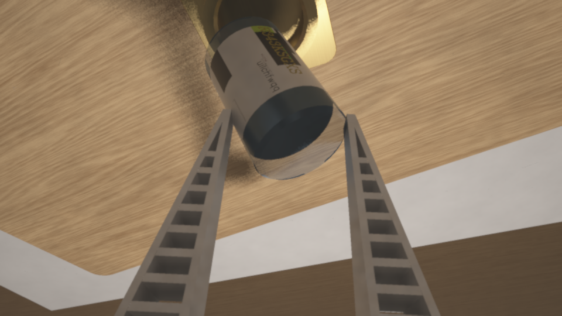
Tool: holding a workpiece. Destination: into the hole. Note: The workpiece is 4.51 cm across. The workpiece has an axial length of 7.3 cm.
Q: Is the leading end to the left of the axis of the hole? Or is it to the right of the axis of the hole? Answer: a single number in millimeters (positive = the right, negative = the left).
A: -9.9
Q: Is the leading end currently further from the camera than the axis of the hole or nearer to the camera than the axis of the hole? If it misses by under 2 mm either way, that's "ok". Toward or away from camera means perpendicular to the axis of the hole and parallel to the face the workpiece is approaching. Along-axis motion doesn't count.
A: Further
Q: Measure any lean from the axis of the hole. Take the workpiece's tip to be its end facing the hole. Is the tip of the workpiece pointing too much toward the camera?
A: Yes
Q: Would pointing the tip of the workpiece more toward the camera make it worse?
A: Yes
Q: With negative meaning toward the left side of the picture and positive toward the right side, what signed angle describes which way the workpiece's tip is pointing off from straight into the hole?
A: -20°
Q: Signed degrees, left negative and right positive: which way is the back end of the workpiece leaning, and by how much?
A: +20°
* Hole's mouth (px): (261, 25)
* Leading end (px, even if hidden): (244, 53)
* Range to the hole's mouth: 21.3 cm
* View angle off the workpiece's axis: 39°
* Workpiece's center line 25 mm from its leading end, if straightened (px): (244, 80)
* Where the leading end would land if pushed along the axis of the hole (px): (244, 39)
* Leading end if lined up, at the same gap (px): (262, 39)
